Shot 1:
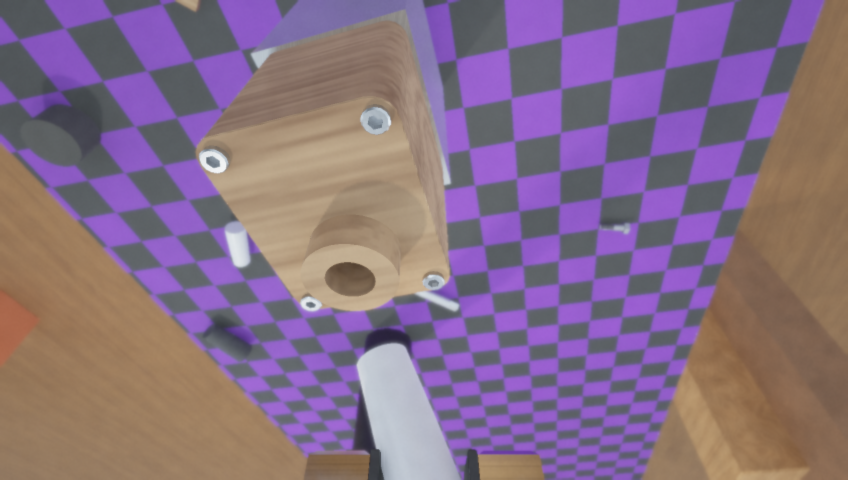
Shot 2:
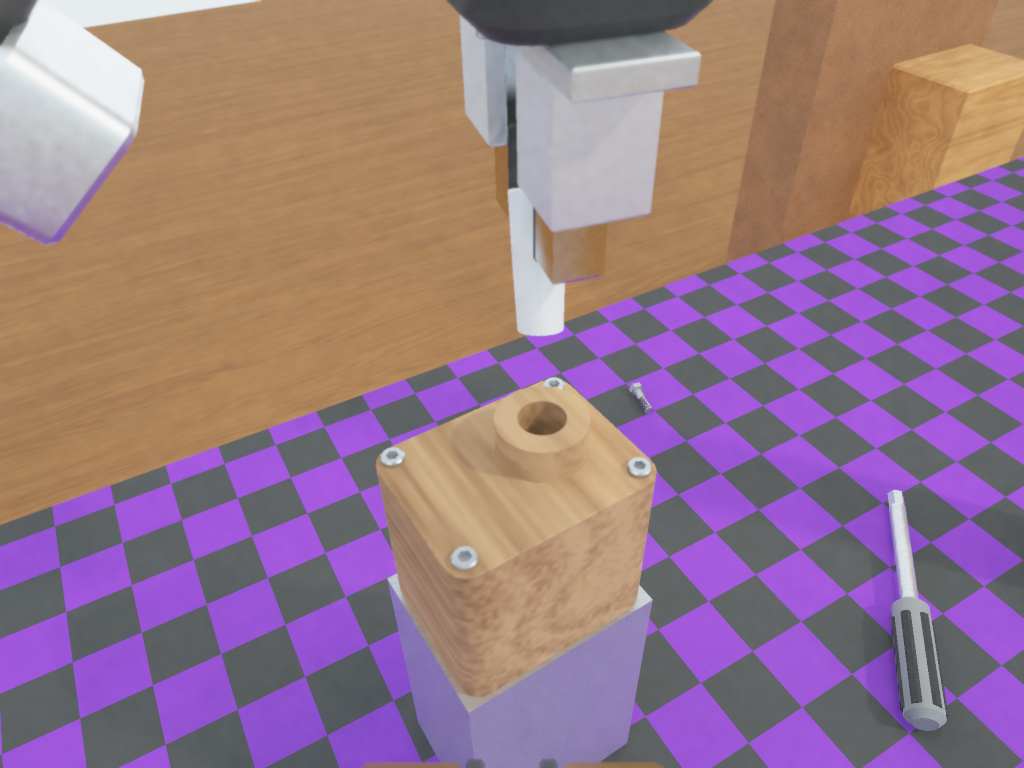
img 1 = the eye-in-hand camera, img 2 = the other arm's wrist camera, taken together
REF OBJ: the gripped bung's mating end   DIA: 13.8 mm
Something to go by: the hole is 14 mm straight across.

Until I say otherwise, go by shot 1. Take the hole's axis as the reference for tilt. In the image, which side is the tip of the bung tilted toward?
Left
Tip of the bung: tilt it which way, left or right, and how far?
21° to the right
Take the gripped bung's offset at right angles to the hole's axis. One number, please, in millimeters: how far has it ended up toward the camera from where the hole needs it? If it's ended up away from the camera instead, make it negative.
-1.2 mm
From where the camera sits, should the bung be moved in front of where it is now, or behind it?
in front
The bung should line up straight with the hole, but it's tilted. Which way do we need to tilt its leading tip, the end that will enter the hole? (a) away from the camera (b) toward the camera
a
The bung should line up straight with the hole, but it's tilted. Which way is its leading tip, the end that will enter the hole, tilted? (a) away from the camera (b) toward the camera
b
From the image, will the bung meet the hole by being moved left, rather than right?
Yes
